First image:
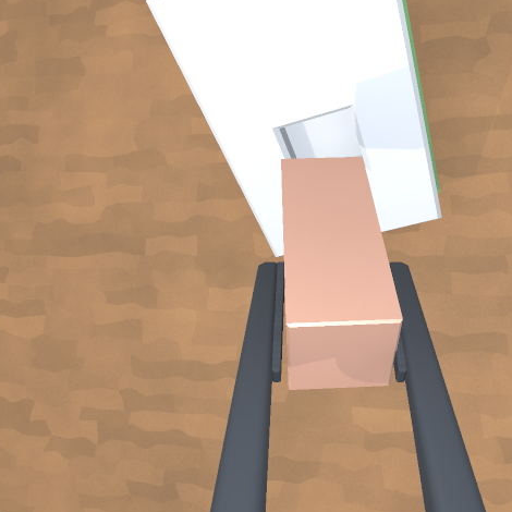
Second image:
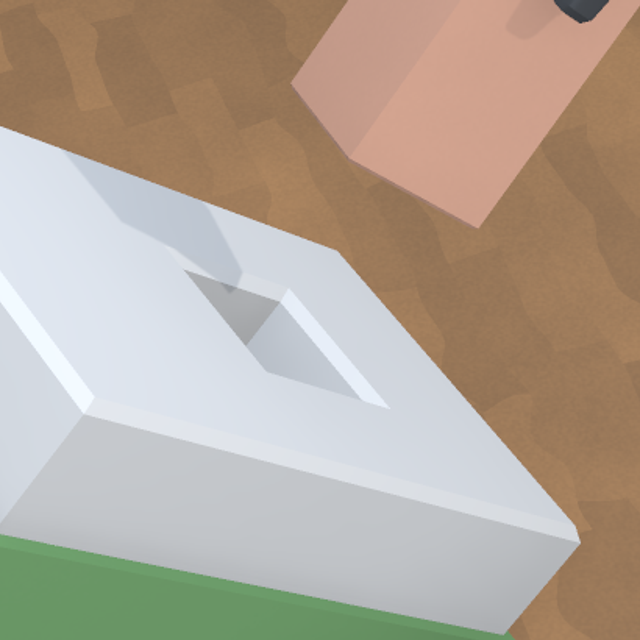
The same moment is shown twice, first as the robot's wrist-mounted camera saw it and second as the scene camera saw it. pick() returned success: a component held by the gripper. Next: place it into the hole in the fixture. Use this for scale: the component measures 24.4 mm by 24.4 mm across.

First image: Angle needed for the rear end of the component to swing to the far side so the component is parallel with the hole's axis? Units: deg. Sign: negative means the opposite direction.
1

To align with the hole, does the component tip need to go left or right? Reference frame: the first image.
Right

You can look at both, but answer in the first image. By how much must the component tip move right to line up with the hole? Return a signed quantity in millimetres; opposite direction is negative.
1.6

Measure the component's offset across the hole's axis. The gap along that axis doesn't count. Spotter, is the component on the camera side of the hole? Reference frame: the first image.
Yes

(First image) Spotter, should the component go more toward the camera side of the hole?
No

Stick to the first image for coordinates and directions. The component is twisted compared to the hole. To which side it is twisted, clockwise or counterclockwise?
Clockwise
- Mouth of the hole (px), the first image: (323, 151)
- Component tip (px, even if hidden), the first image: (320, 190)
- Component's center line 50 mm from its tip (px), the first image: (335, 309)
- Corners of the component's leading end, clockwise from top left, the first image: (282, 159), (360, 157), (355, 218), (285, 220)
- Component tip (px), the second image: (381, 158)
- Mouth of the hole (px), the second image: (278, 327)
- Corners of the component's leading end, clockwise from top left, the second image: (292, 89), (412, 156), (471, 228), (348, 161)
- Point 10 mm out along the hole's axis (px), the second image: (318, 276)
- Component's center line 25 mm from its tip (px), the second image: (482, 16)
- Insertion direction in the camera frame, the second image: [-0.61, 0.75, 0.25]
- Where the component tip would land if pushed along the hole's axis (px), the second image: (255, 320)
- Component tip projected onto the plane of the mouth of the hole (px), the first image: (319, 139)

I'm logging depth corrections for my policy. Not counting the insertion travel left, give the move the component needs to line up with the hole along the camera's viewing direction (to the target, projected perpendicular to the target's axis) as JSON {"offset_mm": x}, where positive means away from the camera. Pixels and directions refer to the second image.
{"offset_mm": 4.4}

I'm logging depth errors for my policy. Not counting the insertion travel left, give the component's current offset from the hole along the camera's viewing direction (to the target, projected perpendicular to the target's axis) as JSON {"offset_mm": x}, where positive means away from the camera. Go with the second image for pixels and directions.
{"offset_mm": -4.4}
